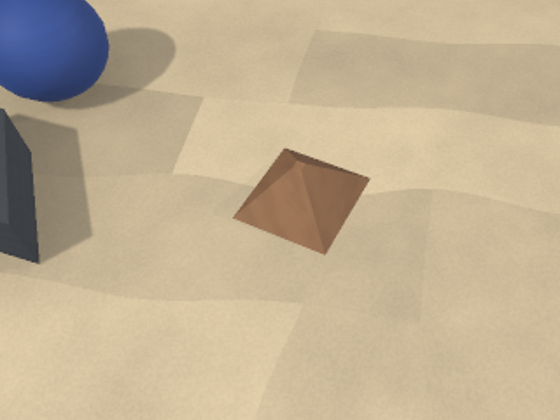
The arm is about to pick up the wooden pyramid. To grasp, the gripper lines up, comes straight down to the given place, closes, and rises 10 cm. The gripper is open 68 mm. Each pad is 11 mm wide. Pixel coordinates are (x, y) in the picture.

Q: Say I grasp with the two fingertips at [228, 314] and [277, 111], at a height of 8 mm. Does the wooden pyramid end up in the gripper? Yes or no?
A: No
